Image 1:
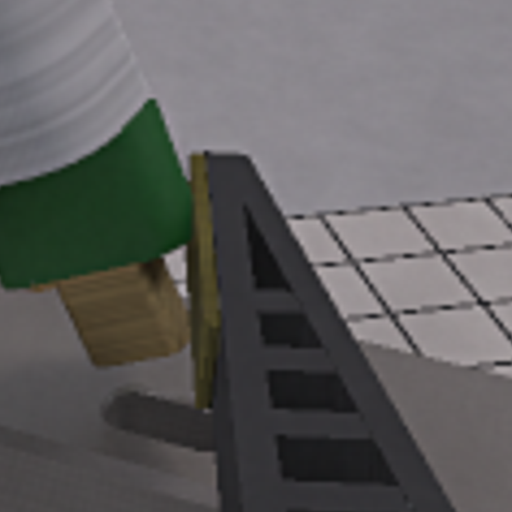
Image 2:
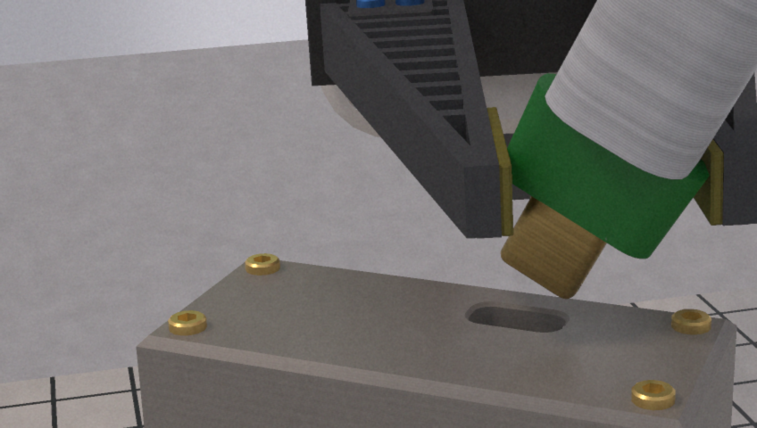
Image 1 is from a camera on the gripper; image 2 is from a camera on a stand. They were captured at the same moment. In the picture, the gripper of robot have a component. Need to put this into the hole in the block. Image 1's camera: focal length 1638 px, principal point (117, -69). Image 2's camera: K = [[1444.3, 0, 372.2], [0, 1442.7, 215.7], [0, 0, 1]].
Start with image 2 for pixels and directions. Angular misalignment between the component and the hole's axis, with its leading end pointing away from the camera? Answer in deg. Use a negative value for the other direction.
8
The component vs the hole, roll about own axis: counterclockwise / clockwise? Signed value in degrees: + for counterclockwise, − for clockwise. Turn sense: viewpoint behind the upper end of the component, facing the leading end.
-1
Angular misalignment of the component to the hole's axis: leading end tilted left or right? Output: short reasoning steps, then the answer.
Leading end at (537, 273)
30 mm back along its center line: (639, 98)
If it were straight, that would be at (538, 67)
The difference has a component of 100.3 px right
At about 7.58 px/mm, that's 100.3 / 7.58 = 13.2 mm
Its upper end leans asin(13.2 / 30) = 26° that way, so its leading end points left
Answer: Left
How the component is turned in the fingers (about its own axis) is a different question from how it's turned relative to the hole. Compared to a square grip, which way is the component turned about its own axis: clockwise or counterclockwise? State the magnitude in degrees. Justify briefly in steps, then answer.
Across its leading end, its midline runs from (503, 251) to (572, 295)
Square in the fingers, that would run from (500, 259) to (573, 287)
So it's rolled about 26° clockwise
Answer: Clockwise, 26°
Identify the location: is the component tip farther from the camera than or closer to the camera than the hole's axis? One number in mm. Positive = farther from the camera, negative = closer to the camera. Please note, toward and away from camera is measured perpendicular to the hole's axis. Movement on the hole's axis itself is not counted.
-1.5
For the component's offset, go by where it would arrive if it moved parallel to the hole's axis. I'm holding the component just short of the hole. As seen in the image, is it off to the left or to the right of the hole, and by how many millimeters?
To the right, 2.9 mm
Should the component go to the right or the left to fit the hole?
It should go to the left.
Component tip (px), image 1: (144, 349)
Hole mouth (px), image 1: (168, 417)
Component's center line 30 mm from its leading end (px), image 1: (30, 103)
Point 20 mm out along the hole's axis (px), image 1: (176, 257)
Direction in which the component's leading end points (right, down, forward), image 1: [0.40, 0.90, 0.16]
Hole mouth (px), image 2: (516, 316)
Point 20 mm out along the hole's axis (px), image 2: (516, 186)
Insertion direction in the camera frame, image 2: [0.03, 0.94, 0.34]
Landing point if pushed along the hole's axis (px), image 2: (537, 321)
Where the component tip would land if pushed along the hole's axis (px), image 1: (142, 406)
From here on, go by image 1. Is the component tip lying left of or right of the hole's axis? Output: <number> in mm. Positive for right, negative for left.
-2.9
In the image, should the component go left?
No
